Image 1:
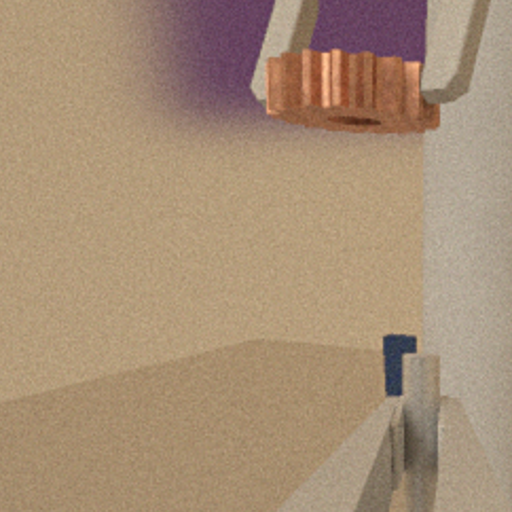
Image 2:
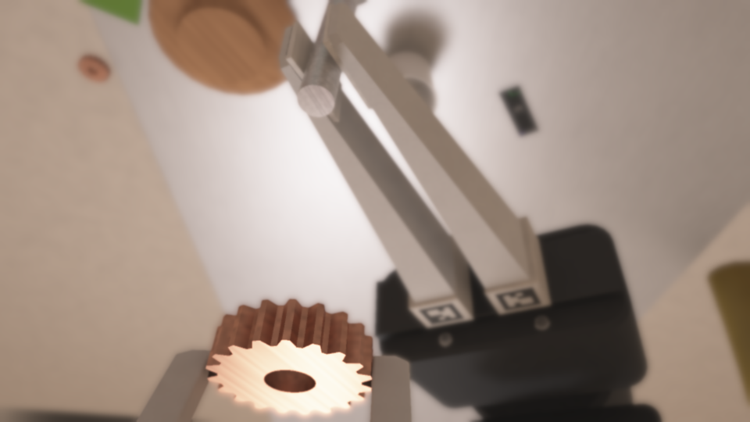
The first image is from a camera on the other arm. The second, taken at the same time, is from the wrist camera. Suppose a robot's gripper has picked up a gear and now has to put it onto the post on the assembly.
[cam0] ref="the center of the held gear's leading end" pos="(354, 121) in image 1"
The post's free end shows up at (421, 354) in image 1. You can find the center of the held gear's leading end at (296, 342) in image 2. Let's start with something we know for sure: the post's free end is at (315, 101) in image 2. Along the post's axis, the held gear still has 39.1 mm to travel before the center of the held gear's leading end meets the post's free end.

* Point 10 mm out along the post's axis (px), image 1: (420, 303)
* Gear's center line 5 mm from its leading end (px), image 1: (354, 86)
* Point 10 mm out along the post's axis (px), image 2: (306, 133)
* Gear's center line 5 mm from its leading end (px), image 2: (291, 369)
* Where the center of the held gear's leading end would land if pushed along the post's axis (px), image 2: (329, 184)
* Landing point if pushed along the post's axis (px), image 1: (361, 368)

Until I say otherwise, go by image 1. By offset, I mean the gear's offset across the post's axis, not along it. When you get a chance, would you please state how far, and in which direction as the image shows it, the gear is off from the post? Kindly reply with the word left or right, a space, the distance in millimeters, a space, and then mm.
left 10.8 mm

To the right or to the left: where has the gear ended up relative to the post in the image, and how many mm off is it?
To the left, 10.8 mm

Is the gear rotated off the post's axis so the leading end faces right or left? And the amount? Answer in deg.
Left, 2°

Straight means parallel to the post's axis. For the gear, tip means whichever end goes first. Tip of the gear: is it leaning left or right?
Left.

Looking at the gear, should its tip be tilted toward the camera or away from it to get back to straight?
toward

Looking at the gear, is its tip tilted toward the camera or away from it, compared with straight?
away

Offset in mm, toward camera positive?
19.1 mm

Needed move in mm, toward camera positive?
-19.1 mm
